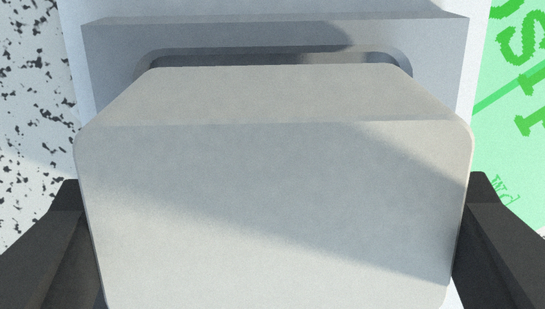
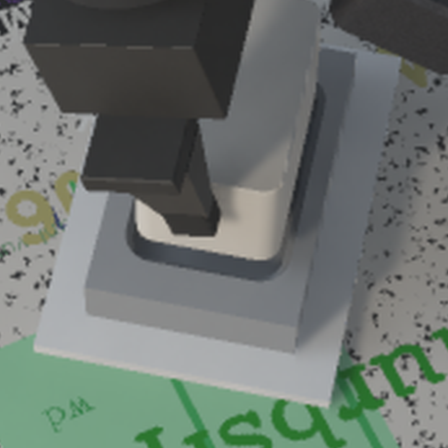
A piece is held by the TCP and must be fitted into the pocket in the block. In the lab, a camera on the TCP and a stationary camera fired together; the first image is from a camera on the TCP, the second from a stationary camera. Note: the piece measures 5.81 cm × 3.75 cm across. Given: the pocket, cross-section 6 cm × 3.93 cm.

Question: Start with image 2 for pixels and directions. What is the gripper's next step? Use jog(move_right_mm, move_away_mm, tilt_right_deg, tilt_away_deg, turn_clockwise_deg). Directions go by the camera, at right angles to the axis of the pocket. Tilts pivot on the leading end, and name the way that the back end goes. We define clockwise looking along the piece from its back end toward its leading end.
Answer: jog(-0.1, -0.1, 0, 0, 0)

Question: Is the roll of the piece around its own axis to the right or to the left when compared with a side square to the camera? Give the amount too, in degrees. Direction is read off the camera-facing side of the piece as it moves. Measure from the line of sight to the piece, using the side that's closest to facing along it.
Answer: Left, 11°

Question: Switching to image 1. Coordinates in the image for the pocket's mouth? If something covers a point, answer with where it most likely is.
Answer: (273, 137)

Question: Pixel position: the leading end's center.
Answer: (273, 146)

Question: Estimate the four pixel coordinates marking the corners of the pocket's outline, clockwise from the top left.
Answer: (137, 57), (407, 52), (390, 206), (159, 210)

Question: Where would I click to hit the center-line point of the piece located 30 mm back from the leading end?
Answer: (274, 215)

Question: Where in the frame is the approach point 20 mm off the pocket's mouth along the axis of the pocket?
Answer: (274, 174)

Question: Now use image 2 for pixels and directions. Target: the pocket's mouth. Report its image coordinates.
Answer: (226, 165)

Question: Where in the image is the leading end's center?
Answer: (227, 155)

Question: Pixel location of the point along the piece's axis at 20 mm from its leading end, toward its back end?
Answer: (228, 115)

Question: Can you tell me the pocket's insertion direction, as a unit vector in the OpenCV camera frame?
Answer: [0.00, 0.42, 0.91]

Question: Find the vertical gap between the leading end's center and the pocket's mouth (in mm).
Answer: 5.5 mm

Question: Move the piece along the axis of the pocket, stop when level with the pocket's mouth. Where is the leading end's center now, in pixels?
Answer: (227, 165)

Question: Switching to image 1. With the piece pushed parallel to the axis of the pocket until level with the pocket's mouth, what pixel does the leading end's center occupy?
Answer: (273, 137)
